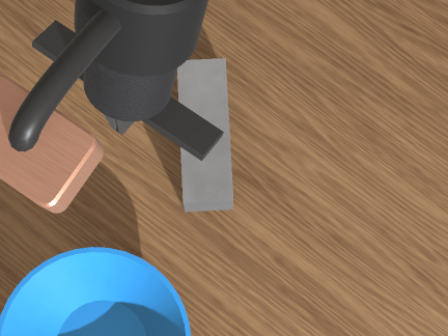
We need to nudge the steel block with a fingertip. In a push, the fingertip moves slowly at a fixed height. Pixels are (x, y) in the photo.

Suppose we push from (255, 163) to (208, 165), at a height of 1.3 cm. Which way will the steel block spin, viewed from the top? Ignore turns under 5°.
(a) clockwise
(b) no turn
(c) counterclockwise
a
